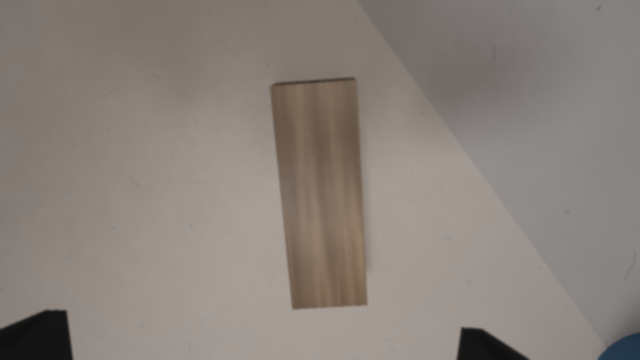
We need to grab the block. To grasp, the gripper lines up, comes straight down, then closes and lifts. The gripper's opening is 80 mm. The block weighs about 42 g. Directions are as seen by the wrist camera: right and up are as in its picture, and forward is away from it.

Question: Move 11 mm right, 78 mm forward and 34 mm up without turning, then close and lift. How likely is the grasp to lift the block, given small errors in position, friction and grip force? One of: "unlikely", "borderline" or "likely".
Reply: unlikely
